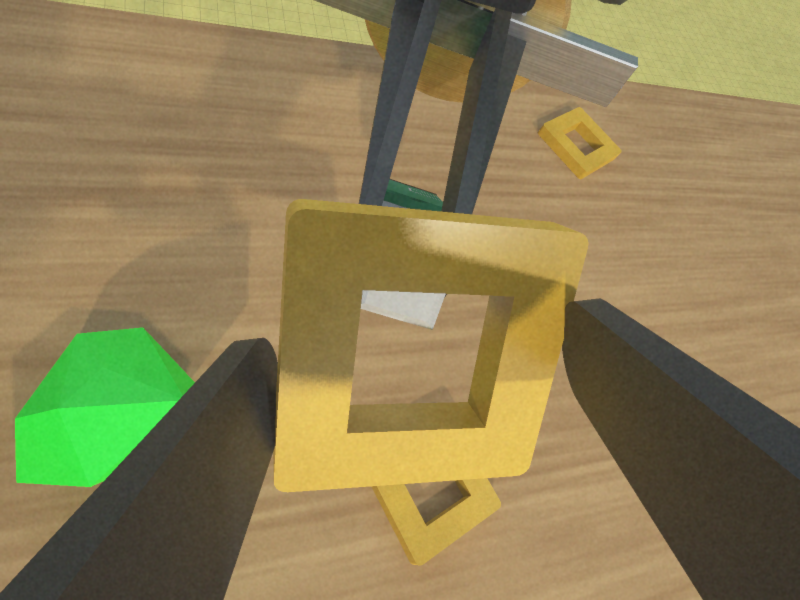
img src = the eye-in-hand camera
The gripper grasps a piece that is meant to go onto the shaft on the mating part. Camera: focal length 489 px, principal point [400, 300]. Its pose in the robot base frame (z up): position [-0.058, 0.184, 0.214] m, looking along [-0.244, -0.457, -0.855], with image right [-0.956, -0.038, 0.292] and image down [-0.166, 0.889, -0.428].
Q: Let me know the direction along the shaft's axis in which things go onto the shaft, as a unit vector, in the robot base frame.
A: [-0.16, -0.70, -0.69]
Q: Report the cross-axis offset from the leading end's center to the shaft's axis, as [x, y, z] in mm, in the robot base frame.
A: [2.4, -4.4, 3.8]
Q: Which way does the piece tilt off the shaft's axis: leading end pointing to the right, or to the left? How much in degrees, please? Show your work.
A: Leading end at [415, 343]
10 mm back along its center line: [433, 371]
If it were straight, that would be at [418, 368]
The difference has a component of 14.3 px to the right
At about 6.6 px/mm, that's 14.3 / 6.6 = 2.2 mm
Its tail end leans asin(2.2 / 10) = 13° that way, so its leading end points to the left
Final answer: 13 degrees left
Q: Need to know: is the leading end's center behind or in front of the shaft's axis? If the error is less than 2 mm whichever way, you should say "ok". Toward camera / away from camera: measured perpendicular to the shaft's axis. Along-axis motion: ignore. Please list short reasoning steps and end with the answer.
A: Leading end at [415, 343], shaft at [406, 282]
Gap along the axis ≈ 16.2 mm
Pushed straight on, it lands at [411, 312]
Its miss has a component of 30.0 px away from the viewer
Scale that way ≈ 4.76 px/mm
Offset = 30.0 / 4.76 = 6.3 mm
Final answer: behind
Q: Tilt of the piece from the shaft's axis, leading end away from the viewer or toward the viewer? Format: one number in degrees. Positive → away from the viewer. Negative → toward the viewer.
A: -6
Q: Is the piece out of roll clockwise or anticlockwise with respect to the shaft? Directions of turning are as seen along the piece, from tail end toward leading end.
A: anticlockwise
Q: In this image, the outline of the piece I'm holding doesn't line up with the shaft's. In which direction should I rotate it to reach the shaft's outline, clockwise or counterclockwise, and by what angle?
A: Clockwise, 11°.
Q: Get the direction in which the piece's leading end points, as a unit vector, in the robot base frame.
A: [0.08, -0.72, -0.69]
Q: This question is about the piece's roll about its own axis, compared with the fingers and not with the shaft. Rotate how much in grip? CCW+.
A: +15°
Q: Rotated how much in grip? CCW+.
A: -15°
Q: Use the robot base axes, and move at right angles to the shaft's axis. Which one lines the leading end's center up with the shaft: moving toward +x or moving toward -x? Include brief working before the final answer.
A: Move to the right ≈ -0.2 mm, along [-0.92, -0.14, 0.36]
Move away from the viewer ≈ -6.3 mm, along [-0.35, 0.70, -0.62]
x: -0.2 × -0.92 + -6.3 × -0.35 = 2.4 mm
Final answer: +x
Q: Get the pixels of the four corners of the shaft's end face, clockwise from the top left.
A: [384, 240], [449, 261], [427, 322], [364, 303]
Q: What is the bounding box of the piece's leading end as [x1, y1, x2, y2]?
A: [272, 197, 562, 460]
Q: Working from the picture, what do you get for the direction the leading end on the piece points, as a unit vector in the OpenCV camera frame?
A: [-0.25, -0.35, 0.90]
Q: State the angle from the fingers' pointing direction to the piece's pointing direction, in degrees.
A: 14
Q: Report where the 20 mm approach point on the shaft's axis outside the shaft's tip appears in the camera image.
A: [410, 315]
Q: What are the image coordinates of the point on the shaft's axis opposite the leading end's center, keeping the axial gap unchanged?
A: [409, 308]
